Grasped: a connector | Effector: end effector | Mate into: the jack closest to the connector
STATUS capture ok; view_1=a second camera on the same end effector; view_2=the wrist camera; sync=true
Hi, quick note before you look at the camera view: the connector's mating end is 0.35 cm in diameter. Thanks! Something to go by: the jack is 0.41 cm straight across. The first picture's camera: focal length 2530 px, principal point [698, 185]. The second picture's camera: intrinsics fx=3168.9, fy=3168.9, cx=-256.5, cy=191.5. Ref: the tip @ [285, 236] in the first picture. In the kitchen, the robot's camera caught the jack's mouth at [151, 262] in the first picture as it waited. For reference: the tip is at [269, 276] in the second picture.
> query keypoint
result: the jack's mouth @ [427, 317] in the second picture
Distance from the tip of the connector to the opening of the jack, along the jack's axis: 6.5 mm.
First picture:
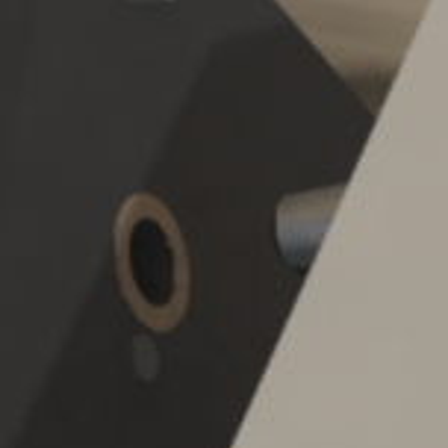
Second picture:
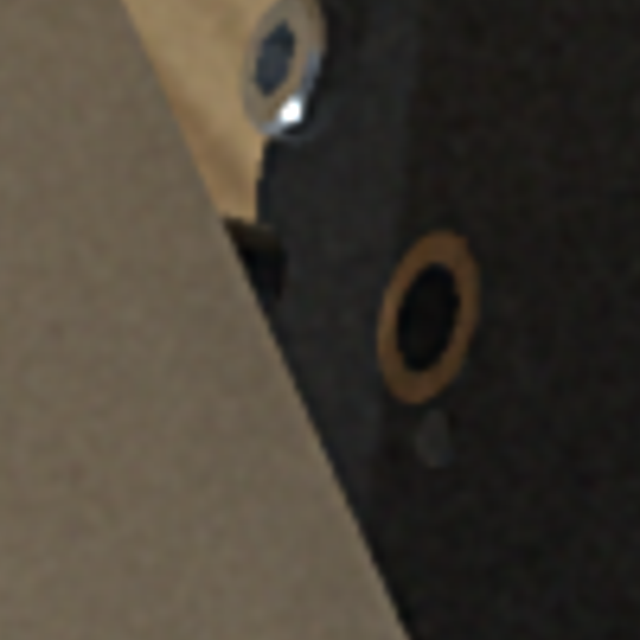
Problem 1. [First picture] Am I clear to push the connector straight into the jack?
Yes. It's lined up and straight, so push it straight in.
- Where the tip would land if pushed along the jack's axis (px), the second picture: [428, 314]
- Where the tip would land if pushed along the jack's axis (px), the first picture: [153, 261]

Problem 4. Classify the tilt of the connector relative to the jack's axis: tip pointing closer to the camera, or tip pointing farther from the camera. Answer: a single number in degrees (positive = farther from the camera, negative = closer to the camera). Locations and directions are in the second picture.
0
